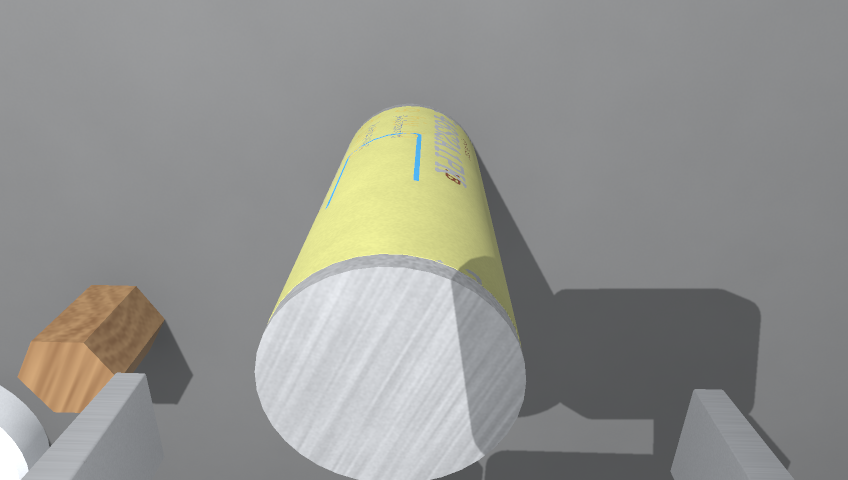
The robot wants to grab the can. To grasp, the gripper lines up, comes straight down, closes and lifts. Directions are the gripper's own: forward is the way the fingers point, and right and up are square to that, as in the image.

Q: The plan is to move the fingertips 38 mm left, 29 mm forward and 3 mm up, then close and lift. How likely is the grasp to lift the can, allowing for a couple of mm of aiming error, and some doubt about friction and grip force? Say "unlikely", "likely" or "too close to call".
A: unlikely
